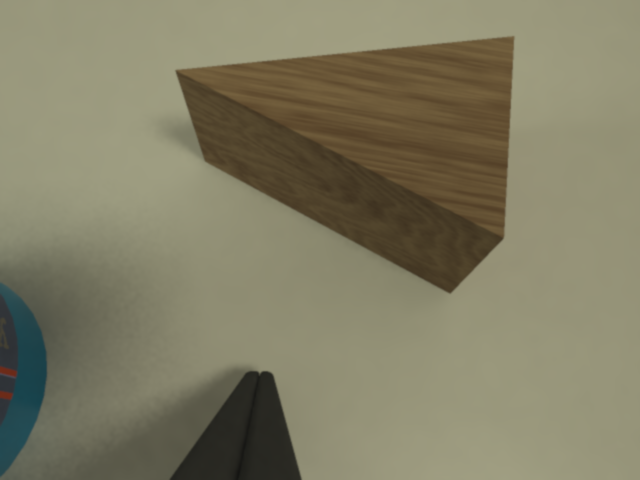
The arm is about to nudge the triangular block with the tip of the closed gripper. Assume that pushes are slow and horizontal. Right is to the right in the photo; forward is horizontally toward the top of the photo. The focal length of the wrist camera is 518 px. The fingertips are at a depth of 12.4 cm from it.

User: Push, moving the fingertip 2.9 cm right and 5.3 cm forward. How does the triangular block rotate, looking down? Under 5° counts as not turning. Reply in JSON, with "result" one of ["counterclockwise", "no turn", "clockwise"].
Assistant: {"result": "no turn"}

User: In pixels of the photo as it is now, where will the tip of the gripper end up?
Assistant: (370, 183)

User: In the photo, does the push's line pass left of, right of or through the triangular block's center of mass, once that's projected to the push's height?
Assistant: Through it

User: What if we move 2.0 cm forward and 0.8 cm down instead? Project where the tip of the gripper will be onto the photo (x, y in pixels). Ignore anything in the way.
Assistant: (265, 304)
